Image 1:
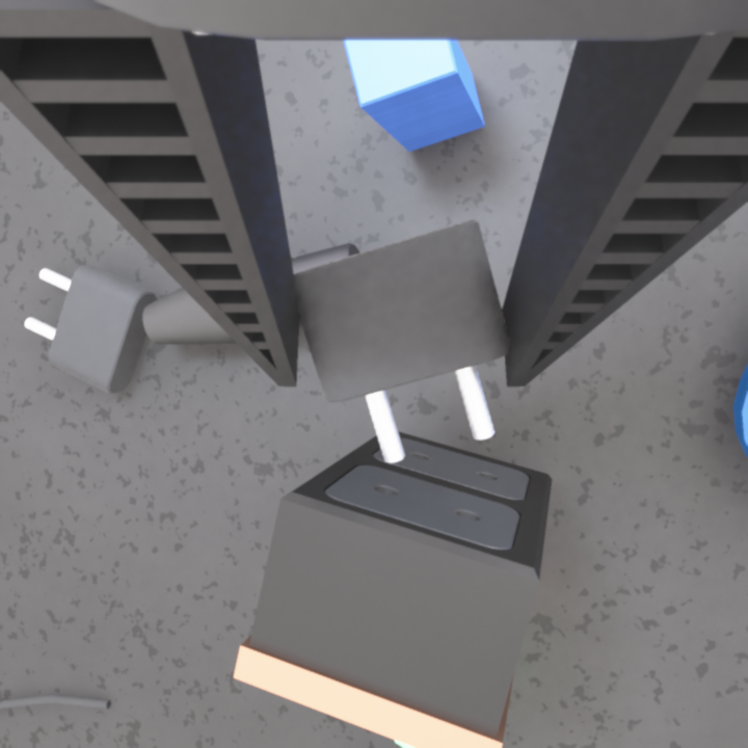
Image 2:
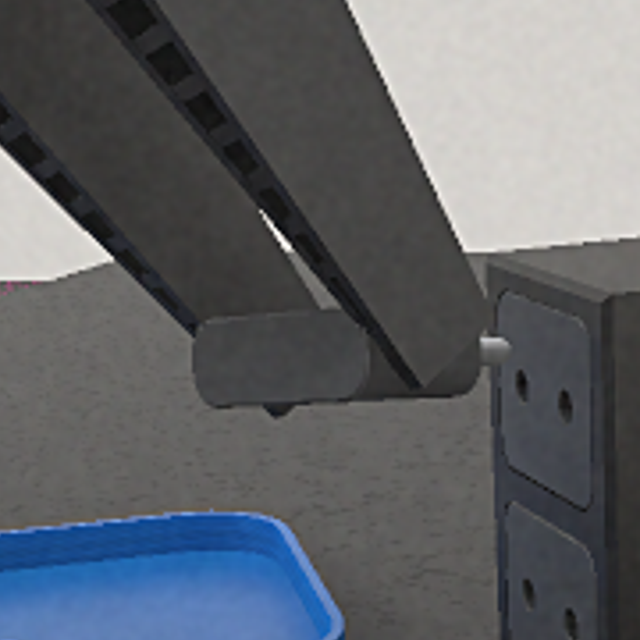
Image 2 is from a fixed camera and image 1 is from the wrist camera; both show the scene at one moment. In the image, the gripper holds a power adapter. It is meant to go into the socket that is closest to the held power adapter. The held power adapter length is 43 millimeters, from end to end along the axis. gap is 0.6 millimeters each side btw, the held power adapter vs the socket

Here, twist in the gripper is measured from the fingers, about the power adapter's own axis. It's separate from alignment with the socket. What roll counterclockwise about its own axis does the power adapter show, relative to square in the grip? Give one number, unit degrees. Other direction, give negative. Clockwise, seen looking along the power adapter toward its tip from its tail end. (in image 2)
-5
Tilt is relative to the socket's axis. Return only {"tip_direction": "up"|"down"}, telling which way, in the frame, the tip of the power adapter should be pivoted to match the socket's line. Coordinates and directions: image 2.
{"tip_direction": "up"}
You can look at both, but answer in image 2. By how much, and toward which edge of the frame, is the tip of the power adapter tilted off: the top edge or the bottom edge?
3° toward the bottom edge
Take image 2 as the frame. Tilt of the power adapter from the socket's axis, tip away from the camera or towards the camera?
Away
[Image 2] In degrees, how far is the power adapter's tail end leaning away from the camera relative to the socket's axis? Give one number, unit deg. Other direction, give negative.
-29
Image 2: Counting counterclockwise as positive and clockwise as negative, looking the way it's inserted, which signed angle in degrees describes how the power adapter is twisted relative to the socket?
11°
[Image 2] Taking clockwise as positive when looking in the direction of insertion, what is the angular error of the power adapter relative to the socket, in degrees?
-11°
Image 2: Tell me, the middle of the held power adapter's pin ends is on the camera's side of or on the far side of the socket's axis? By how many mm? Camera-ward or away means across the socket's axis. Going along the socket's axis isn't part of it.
0.9 mm to the camera's side
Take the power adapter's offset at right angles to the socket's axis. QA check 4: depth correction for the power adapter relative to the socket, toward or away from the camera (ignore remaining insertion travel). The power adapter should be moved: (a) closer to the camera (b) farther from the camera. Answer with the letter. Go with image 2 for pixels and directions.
b
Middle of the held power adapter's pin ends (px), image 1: (439, 449)
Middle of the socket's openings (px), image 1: (426, 502)
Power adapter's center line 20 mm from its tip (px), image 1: (413, 357)
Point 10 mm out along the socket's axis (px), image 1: (437, 459)
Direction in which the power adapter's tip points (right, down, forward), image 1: [0.29, 0.94, 0.18]
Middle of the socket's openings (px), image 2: (542, 397)
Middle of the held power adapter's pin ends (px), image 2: (459, 354)
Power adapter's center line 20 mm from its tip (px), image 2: (377, 356)
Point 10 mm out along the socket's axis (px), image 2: (488, 404)
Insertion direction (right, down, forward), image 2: [0.94, -0.14, 0.32]
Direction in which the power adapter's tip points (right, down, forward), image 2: [0.66, -0.10, 0.74]
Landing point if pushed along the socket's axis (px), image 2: (538, 345)
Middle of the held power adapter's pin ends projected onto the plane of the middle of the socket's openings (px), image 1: (423, 514)
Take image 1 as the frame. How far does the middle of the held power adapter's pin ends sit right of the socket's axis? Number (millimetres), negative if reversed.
0.0
